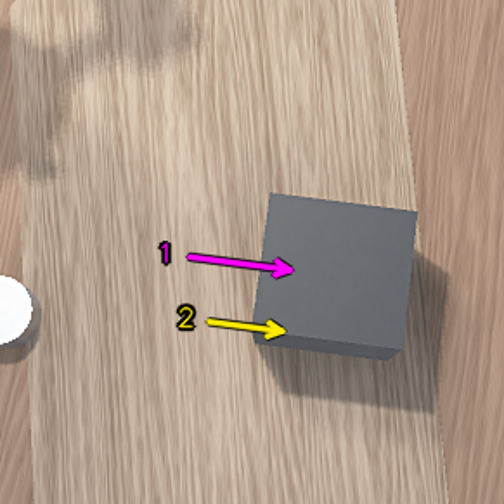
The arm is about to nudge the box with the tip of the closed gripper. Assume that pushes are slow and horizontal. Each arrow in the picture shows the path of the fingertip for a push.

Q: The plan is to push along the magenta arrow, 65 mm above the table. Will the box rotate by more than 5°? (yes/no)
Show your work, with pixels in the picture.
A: The push goes from (189, 257) to (289, 269).
In the picture, it goes mostly right.
The center of mass is at (331, 281). Projected to the push's height, it's at (334, 273).
The push's line passes through the center of mass.
Pushing right, through the center of mass, slides it with almost no turn.
Answer: no
